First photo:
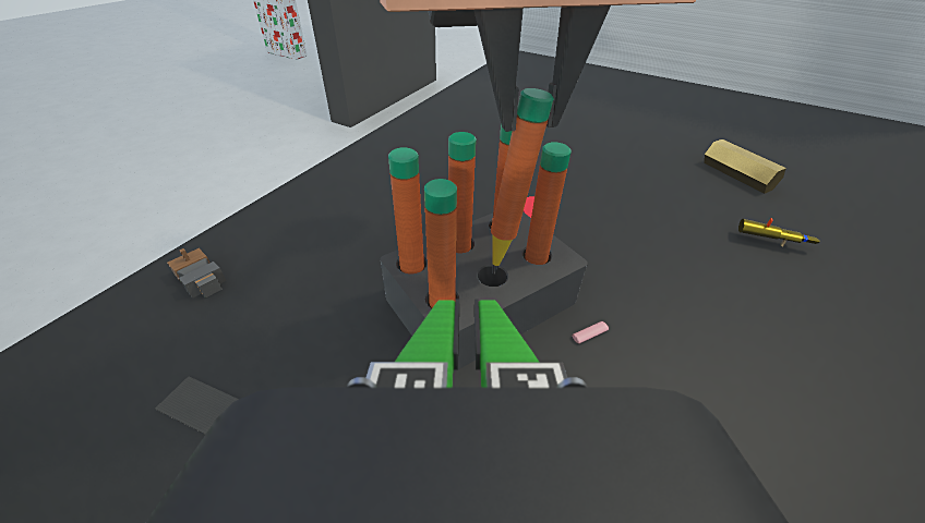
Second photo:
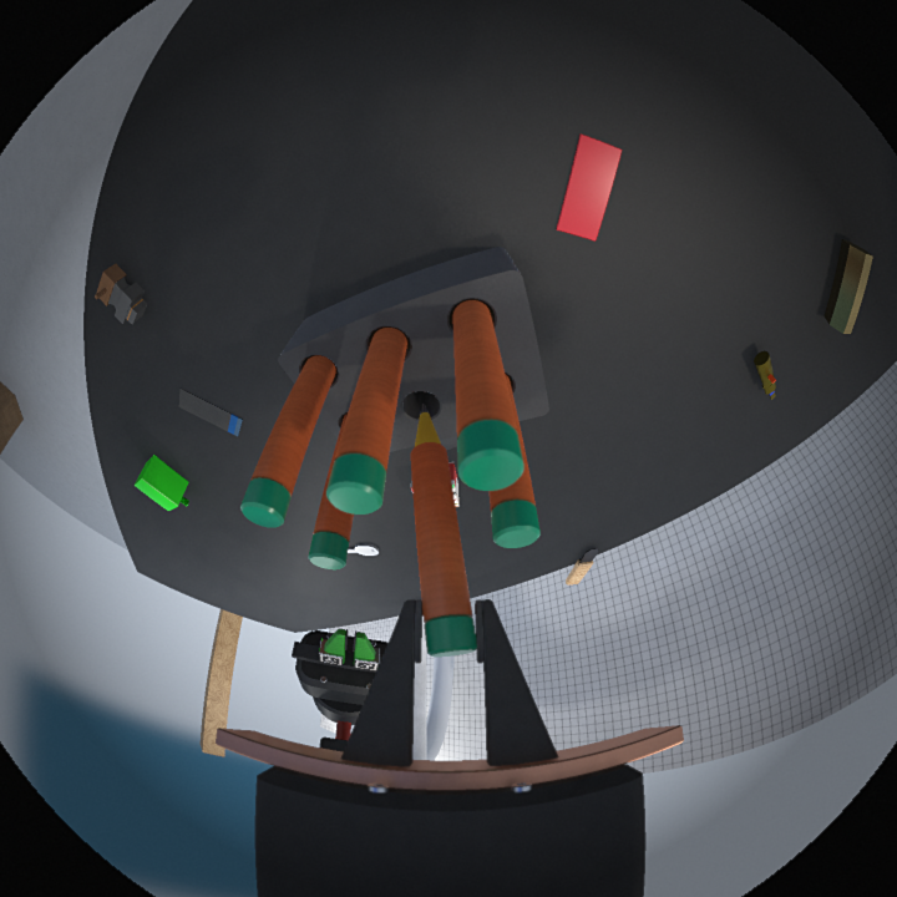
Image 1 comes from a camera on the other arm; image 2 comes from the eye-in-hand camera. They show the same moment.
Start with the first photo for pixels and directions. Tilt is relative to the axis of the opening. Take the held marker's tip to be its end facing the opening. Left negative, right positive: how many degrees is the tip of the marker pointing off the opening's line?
-6°

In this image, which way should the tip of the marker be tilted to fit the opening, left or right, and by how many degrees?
Right, 6 degrees

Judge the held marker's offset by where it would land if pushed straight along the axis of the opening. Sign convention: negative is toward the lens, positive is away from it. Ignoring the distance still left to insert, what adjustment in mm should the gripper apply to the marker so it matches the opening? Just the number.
-1.9

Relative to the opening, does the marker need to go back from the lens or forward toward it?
Forward toward the lens, 1.9 mm.

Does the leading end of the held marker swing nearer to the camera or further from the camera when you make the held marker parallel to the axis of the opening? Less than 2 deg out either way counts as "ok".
further

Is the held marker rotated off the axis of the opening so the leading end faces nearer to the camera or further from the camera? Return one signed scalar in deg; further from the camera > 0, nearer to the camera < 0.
-3
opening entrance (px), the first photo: [492, 275]
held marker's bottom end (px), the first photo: [493, 273]
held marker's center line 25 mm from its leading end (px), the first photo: [501, 242]
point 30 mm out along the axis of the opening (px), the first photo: [496, 238]
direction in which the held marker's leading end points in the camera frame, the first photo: [-0.14, 0.75, 0.64]
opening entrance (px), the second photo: [421, 406]
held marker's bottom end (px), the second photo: [423, 404]
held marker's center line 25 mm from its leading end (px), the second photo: [427, 441]
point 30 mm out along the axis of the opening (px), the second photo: [417, 452]
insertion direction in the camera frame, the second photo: [-0.01, -0.75, 0.66]
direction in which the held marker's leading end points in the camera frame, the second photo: [-0.12, -0.74, 0.66]
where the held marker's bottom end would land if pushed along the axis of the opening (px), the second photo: [423, 404]
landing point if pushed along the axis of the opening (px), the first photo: [493, 273]

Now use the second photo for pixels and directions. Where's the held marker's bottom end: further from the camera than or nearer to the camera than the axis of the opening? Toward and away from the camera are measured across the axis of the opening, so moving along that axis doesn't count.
nearer

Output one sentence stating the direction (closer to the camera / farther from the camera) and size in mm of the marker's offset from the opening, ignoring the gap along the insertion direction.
The marker is 1.7 mm closer to the camera.
